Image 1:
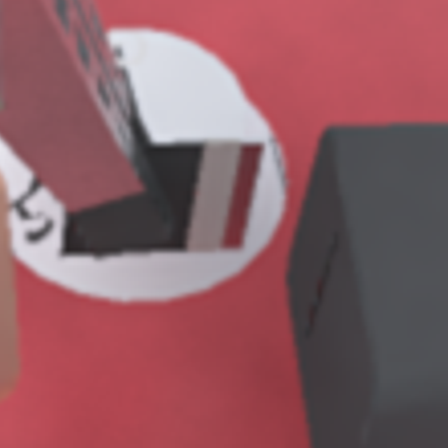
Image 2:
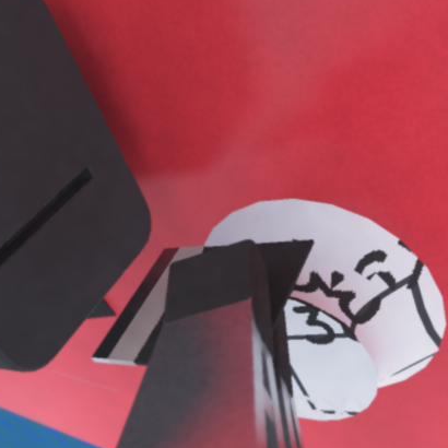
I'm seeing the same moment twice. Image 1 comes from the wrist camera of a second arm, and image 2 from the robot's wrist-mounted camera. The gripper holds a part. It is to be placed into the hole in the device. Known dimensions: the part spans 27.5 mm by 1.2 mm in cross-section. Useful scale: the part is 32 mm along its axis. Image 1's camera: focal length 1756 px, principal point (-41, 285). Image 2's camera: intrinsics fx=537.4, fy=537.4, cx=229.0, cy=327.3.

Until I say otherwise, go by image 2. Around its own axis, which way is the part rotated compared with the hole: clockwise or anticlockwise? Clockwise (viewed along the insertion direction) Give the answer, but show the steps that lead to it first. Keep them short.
Across its leading end, its midline runs from (93, 359) to (165, 250)
Matched to the hole, that would run from (89, 355) to (168, 255)
So it's rolled about 5° anticlockwise
Answer: anticlockwise

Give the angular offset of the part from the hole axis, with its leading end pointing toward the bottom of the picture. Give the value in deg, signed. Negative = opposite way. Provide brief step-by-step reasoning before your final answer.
Leading end at (131, 301)
30 mm back along its center line: (272, 301)
If it were straight, that would be at (277, 305)
The difference has a component of 4.5 px toward the top of the picture
At about 6.46 px/mm, that's 4.5 / 6.46 = 0.7 mm
Its back end leans asin(0.7 / 30) = 1° that way, so its leading end points toward the bottom of the picture
Answer: 1

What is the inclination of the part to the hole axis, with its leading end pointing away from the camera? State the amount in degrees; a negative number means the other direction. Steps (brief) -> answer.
Leading end at (131, 301)
30 mm back along its center line: (272, 301)
If it were straight, that would be at (277, 305)
The difference has a component of 4.1 px nearer to the camera
At about 3.03 px/mm, that's 4.1 / 3.03 = 1.4 mm
Its back end leans asin(1.4 / 30) = 3° that way, so its leading end points further from the camera
Answer: 3

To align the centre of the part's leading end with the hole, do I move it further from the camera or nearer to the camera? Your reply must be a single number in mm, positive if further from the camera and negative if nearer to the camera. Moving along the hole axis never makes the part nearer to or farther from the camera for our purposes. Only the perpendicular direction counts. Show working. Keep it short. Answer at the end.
Image 2: leading end at (131, 301), hole at (45, 215)
Image 1: leading end at (253, 195), hole at (320, 289)
Let g be the gap along the axis, d the offset away from image 2's camera, and s the offset downward in image 2
s ≈ 15.5 mm
In image 2 it looks 12.7 mm out along the axis: 0.64 g + 0.76 d - 0.09 s = 12.7
In image 1 it looks 10.8 mm out along the axis: 0.98 g + 0.21 d - 0.01 s = 10.8
Solving: g = 8.8 mm, d = 11.1 mm
Answer: -11.1

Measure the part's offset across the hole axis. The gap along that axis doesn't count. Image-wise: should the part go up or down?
Up

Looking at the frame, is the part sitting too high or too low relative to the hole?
Too low
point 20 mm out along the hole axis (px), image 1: (198, 291)
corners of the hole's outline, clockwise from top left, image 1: (334, 232), (336, 243), (307, 341), (305, 330)
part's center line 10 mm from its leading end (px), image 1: (194, 197)
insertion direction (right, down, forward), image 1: [1.00, -0.02, 0.01]
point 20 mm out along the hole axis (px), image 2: (132, 207)
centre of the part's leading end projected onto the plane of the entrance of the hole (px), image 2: (97, 300)
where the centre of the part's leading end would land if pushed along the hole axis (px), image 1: (304, 194)

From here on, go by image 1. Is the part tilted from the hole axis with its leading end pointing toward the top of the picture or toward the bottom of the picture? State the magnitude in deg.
up, 1°
